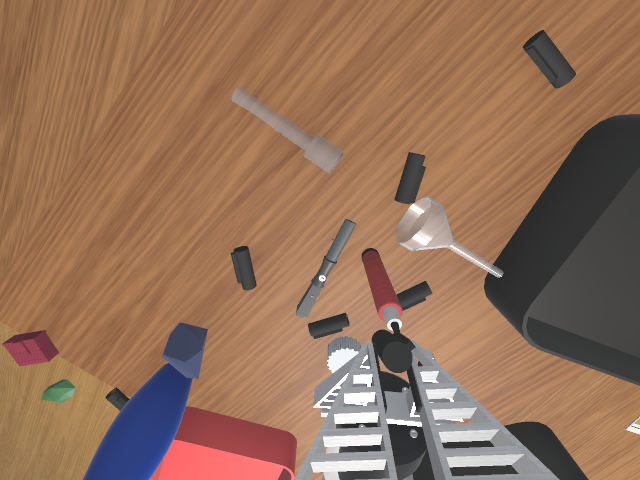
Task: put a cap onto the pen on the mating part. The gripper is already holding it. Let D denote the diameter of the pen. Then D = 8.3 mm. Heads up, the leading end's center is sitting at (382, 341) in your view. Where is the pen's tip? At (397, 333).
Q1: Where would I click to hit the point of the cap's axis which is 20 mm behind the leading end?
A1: (390, 350)
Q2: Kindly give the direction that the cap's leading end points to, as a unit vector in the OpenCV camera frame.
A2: [0.05, 0.17, 0.98]
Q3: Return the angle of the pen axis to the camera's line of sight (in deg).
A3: 41 degrees
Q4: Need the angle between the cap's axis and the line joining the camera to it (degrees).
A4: 13 degrees
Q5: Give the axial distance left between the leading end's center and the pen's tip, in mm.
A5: 3.1 mm
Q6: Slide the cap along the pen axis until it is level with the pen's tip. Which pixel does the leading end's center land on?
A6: (381, 337)
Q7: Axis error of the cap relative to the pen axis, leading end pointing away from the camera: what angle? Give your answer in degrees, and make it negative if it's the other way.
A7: 31
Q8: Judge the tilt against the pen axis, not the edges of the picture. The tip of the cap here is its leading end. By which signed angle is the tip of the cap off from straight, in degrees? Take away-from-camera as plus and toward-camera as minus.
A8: +31°
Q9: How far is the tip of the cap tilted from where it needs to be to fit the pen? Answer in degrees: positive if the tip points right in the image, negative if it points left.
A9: -7°
